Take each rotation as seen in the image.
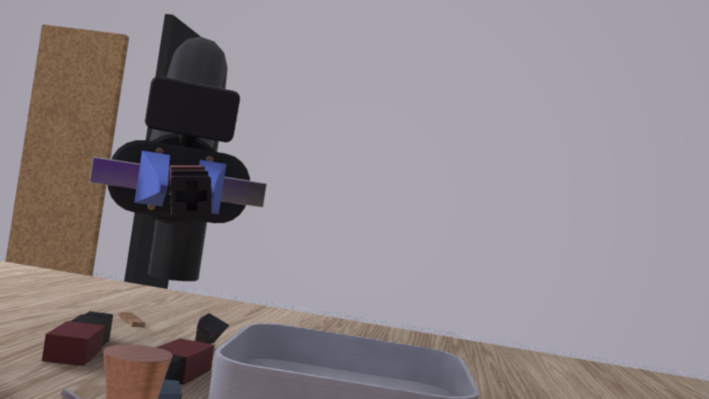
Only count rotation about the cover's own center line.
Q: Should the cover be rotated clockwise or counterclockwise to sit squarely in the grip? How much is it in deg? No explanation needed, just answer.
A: 9 deg clockwise
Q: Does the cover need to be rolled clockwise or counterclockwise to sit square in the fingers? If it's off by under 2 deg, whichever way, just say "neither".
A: clockwise
